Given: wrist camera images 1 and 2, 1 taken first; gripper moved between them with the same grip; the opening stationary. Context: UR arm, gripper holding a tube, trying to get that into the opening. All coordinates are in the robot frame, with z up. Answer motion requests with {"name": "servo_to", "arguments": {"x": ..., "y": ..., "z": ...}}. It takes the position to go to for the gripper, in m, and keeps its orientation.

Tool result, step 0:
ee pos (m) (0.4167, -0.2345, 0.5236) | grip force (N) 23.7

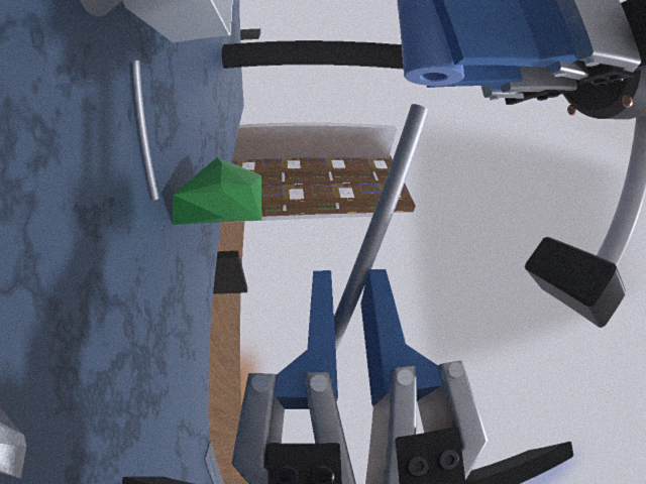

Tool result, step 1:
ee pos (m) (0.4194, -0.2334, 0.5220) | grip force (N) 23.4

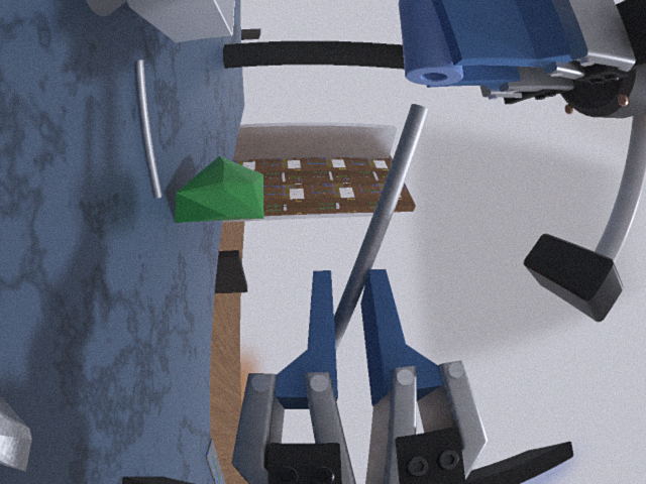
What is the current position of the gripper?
(0.4194, -0.2334, 0.5220)
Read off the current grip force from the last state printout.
23.4 N
